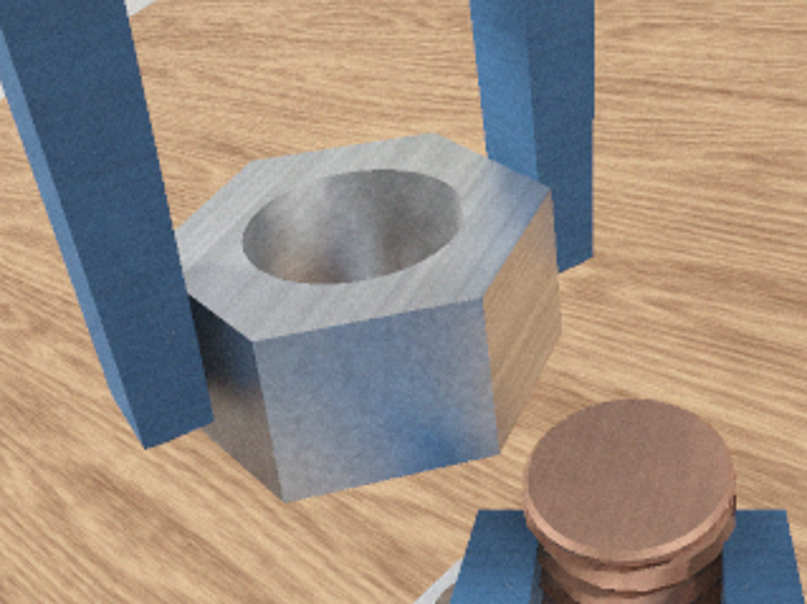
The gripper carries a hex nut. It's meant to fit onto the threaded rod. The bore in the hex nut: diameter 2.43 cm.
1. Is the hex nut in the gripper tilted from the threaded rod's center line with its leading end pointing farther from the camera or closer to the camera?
closer
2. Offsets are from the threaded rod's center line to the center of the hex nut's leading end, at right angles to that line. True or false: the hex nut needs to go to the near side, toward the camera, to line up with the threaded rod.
True
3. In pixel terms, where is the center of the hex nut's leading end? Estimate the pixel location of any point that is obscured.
[378, 371]
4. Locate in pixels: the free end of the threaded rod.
[628, 469]
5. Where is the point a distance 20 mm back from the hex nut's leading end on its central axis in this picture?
[355, 225]
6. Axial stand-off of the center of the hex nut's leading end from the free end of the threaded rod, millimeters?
2 mm
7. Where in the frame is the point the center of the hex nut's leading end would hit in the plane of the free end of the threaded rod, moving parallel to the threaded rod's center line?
[380, 382]
